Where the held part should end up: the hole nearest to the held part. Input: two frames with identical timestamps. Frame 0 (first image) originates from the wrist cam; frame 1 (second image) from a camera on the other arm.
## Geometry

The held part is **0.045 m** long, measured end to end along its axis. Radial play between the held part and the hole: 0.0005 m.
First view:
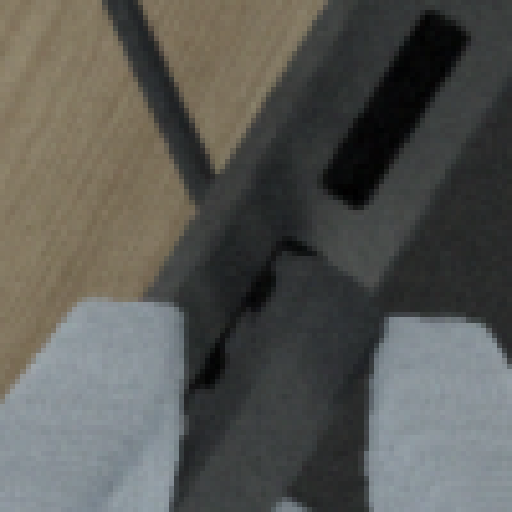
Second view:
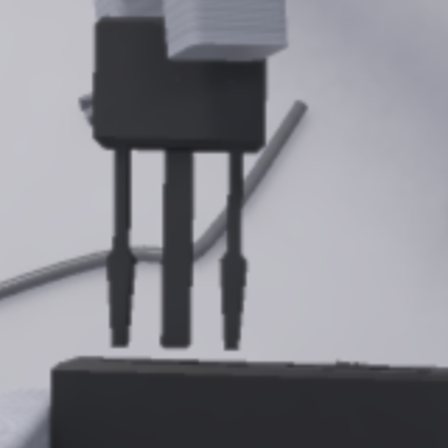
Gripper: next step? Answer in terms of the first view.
It's lined up and straight, so guide it straight in.

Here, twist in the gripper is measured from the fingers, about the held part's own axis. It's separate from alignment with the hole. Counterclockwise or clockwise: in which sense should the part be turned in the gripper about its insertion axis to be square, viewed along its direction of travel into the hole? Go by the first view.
Counterclockwise
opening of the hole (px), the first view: [253, 334]
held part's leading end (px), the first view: [255, 336]
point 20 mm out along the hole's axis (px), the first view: [259, 367]
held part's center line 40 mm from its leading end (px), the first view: [270, 414]
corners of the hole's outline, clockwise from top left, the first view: [285, 231], [332, 260], [222, 435], [175, 407]
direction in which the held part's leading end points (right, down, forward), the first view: [-0.03, -0.14, 0.99]
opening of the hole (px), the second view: [174, 362]
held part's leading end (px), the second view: [175, 348]
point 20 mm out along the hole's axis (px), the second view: [177, 220]
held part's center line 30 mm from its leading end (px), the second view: [180, 133]
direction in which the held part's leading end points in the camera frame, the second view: [-0.03, 1.00, 0.09]
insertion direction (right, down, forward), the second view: [-0.03, 1.00, 0.09]
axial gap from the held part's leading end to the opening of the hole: 2 mm
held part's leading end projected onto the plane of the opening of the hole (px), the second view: [175, 362]
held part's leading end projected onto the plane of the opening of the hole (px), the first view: [255, 333]

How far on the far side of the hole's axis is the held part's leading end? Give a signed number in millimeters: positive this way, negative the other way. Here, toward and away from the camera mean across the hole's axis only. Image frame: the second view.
0

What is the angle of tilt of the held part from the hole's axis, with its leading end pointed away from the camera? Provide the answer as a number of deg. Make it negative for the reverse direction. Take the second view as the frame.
0.0

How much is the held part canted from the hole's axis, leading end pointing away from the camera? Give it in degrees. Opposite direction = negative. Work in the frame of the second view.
0.0
